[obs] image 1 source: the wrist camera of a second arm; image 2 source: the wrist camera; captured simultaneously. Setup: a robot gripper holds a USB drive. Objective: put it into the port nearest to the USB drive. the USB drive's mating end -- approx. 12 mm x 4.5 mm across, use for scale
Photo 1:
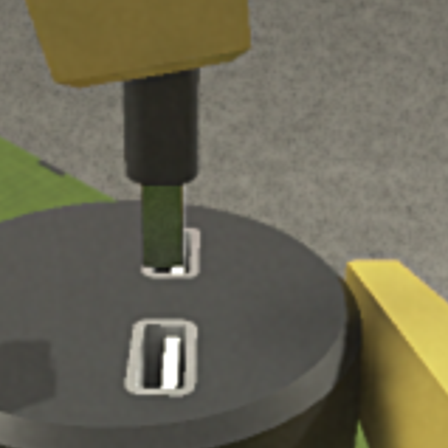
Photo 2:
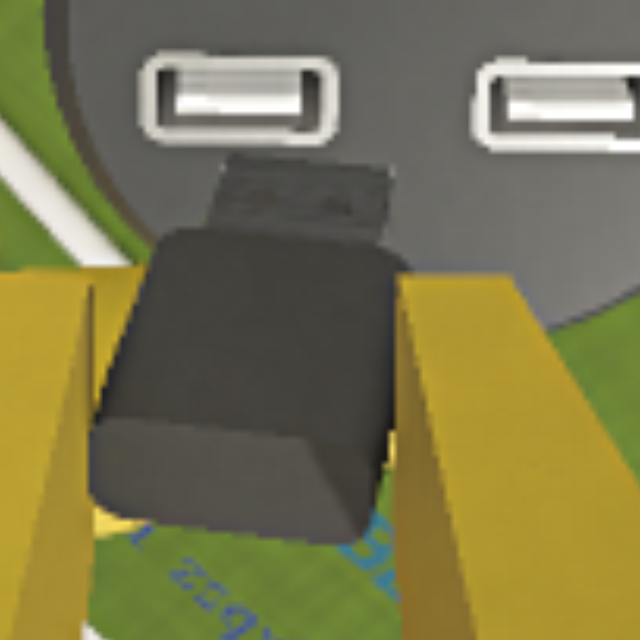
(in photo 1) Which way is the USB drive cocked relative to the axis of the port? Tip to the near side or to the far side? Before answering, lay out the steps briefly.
If it were straight, the USB drive would be seen about 64° from end-on
It's seen about 54° from end-on
Its tail end leans 64 - 54 = 10° to the near side, so its tip points to the far side
=> Far side
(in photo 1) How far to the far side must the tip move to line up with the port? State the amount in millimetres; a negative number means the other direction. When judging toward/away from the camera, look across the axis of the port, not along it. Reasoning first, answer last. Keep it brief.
Photo 1: tip at (164, 236), port at (162, 355)
Photo 2: tip at (311, 186), port at (239, 99)
Let g be the gap along the axis, d the offset away from photo 1's camera, and s the offset to the right in photo 1
s ≈ 0.4 mm
In photo 1 it looks 13.0 mm out along the axis: 0.84 g + 0.54 d = 13.0
In photo 2 it looks 5.2 mm across the axis (right is positive): 1.0 d + 0.05 s = 5.2
Solving: g = 12.1 mm, d = 5.2 mm
=> -5.2
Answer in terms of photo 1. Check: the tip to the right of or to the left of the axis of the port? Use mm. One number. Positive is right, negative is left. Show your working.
Tip at (164, 236), port at (162, 355)
Gap along the axis ≈ 12.1 mm
Pushed straight in, it lands at (165, 330)
Its miss has a component of 3.7 px right
Scale that way ≈ 8.71 px/mm
Offset = 3.7 / 8.71 = 0.4 mm
=> +0.4
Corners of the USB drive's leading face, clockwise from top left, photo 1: (147, 206), (184, 206), (183, 269), (142, 268)
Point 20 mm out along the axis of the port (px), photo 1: (159, 190)
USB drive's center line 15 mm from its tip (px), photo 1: (163, 121)
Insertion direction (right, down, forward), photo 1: [0.02, 0.96, 0.26]
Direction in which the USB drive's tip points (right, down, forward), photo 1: [0.02, 0.90, 0.43]
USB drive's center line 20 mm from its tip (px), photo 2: (263, 354)
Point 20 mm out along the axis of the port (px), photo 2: (238, 244)
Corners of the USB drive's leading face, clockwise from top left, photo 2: (228, 150), (396, 166), (394, 221), (228, 205)
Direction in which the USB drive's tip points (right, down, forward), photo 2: [0.18, -0.38, 0.91]
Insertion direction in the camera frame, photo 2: [0.00, -0.38, 0.93]
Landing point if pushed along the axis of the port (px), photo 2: (307, 102)
